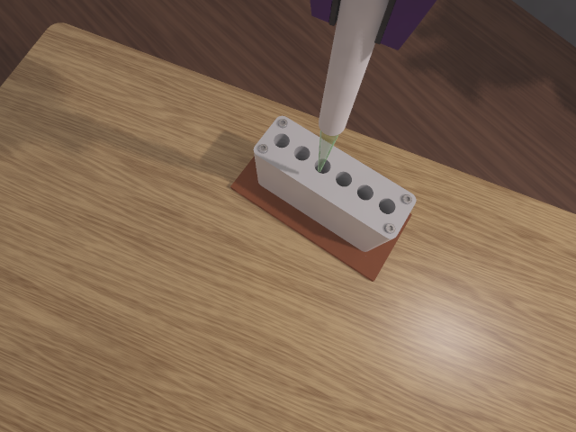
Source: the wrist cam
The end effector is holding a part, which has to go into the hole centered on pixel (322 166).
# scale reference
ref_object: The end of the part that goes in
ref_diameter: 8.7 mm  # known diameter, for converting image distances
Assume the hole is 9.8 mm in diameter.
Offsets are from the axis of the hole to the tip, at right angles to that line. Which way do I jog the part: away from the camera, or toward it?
away
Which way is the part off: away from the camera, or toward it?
toward
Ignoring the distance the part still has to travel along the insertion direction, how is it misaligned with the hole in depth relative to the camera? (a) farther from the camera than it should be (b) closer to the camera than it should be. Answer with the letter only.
b
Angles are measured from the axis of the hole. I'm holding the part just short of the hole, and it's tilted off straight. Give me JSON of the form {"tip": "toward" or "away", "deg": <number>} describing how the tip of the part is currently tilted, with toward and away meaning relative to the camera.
{"tip": "away", "deg": 3}
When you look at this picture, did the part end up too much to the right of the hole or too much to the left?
left
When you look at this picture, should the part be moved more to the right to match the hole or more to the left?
right
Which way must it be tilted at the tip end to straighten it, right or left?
left
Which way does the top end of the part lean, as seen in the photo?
Left
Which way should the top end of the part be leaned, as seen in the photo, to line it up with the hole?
Right
